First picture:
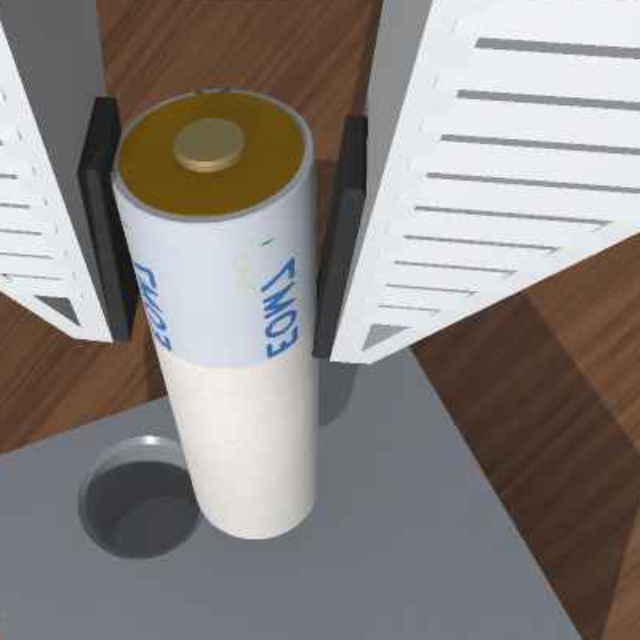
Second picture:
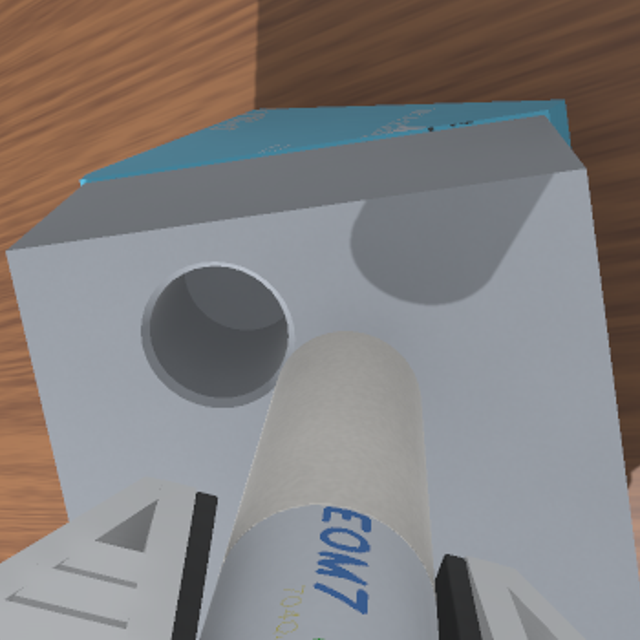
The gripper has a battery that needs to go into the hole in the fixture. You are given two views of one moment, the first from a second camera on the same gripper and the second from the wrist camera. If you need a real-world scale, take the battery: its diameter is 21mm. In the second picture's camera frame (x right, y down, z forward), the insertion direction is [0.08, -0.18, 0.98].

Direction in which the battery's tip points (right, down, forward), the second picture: [0.08, -0.10, 0.99]
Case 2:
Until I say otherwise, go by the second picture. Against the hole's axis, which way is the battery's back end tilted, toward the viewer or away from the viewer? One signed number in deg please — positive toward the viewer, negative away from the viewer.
5
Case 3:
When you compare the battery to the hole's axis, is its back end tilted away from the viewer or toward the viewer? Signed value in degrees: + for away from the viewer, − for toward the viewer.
-5
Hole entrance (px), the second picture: [217, 336]
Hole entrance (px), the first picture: [142, 495]
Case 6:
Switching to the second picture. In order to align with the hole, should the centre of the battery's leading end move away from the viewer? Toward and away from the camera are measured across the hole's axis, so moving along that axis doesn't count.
No
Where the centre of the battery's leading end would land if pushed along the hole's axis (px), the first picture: [259, 500]
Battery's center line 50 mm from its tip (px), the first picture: [228, 283]
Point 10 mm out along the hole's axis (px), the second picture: [204, 366]
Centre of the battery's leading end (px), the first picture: [256, 482]
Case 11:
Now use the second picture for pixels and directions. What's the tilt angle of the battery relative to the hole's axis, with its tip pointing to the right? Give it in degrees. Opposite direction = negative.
1
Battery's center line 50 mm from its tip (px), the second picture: [322, 633]
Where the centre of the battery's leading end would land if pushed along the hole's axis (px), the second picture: [350, 374]
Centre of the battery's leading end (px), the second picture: [347, 401]
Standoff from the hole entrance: 8 mm
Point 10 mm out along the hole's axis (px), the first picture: [132, 472]
